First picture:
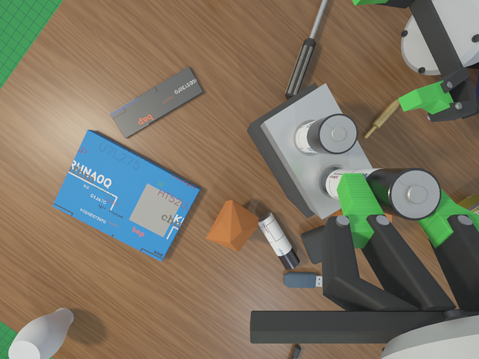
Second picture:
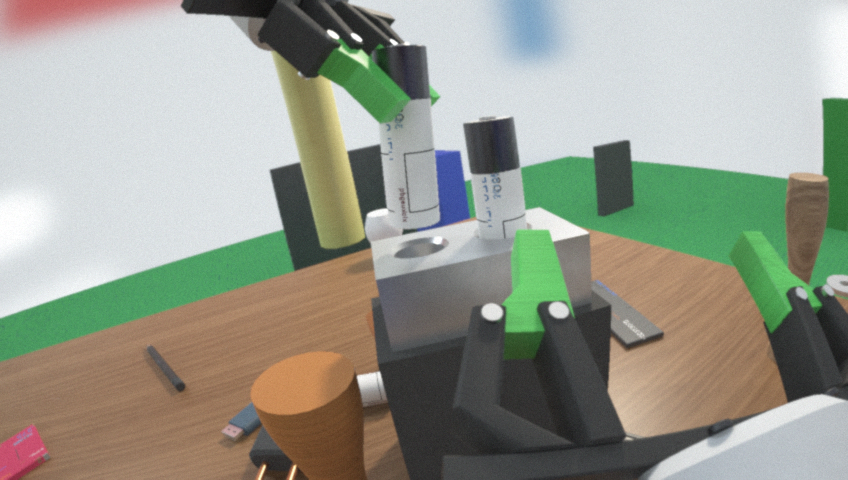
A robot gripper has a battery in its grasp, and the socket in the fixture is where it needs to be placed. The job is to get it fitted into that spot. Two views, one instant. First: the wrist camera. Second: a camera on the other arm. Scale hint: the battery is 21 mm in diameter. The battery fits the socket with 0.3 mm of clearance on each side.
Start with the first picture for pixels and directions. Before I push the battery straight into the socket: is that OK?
No. Swing the battery's tail end 5° down in the image, pivoting on its leading end. Shift the battery 0.8 mm up in the image and 0.9 mm away from the camera. Then guide it straight in.
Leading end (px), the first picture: (340, 184)
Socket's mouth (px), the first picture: (336, 181)
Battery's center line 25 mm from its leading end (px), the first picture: (359, 186)
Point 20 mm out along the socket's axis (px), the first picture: (348, 185)
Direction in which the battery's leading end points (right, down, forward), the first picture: [0.00, -0.03, 1.00]
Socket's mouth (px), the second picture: (418, 247)
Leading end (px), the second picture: (414, 221)
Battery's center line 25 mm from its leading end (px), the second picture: (408, 161)
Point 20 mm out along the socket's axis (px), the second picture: (410, 200)
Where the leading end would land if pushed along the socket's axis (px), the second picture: (418, 246)
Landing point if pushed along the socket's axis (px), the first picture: (334, 182)
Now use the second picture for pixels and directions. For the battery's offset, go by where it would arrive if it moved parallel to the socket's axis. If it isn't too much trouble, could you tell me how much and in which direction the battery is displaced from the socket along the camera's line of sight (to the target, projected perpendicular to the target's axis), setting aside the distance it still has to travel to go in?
1.2 mm away from the camera
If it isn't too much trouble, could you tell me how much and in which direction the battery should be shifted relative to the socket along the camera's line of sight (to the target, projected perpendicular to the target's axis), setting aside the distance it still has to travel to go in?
1.2 mm toward the camera
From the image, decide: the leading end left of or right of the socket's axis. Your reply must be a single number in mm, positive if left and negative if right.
-0.1
